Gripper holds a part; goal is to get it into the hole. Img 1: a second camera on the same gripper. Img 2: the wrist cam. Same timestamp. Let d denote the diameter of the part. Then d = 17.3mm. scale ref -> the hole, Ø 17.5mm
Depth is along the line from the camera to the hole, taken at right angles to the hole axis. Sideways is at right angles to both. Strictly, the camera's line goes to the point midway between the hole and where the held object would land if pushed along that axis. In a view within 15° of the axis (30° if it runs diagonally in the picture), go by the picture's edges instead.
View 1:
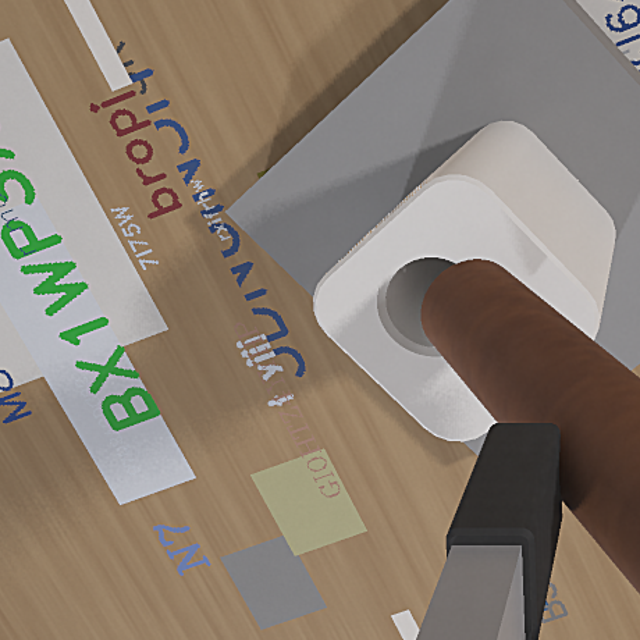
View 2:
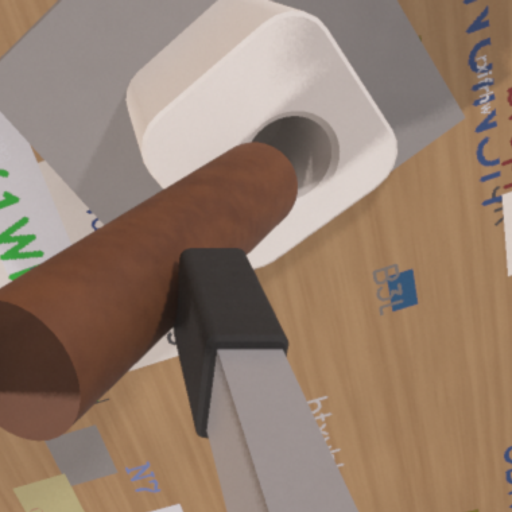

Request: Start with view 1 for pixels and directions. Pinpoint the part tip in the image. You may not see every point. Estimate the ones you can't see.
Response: [470, 307]

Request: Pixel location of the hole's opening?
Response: [432, 305]

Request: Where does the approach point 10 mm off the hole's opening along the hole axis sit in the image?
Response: [417, 328]

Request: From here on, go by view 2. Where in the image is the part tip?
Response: [253, 187]

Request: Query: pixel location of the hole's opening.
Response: [289, 161]

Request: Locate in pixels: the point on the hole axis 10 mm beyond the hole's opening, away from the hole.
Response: [303, 176]

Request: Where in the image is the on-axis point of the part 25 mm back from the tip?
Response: [202, 226]

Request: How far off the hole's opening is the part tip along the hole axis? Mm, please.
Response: 8 mm

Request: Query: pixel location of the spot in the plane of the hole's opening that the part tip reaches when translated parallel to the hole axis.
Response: [244, 175]

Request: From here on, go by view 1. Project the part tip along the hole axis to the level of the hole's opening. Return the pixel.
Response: [480, 290]

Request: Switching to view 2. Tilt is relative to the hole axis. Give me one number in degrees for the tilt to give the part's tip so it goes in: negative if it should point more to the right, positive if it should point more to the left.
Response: +32°

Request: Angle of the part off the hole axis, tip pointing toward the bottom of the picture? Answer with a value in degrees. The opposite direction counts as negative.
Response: 0

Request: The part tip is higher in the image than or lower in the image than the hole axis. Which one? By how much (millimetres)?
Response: 3 mm lower

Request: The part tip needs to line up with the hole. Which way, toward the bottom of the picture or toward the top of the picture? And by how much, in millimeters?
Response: 3 mm up
